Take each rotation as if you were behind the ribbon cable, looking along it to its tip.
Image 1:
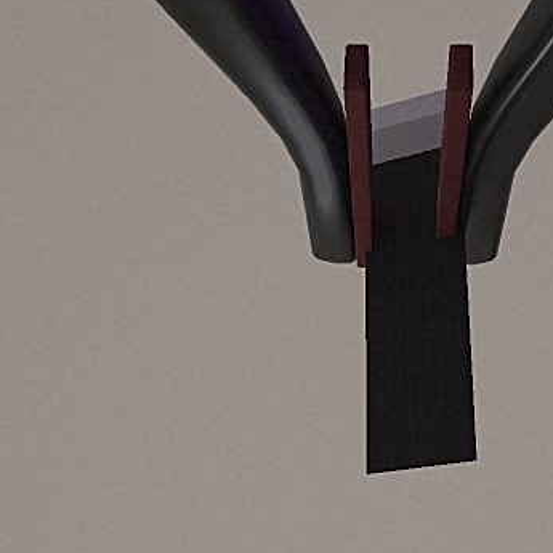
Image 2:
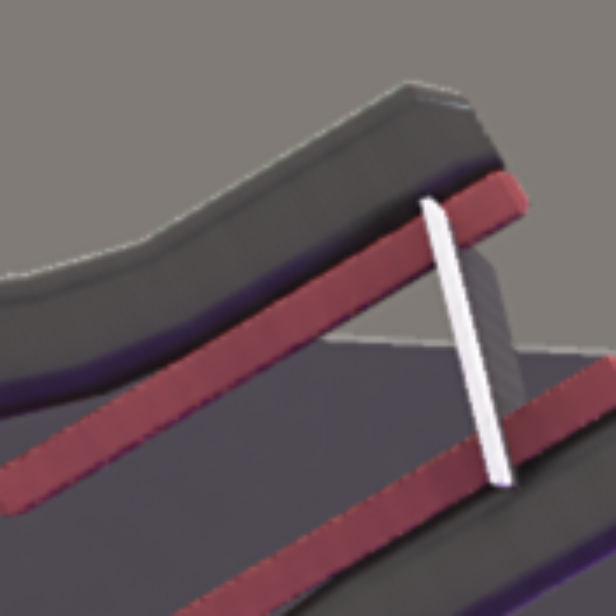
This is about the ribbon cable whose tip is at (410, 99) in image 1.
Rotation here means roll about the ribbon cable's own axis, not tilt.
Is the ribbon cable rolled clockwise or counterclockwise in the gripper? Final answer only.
counterclockwise
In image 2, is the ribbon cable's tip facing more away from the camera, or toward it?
toward
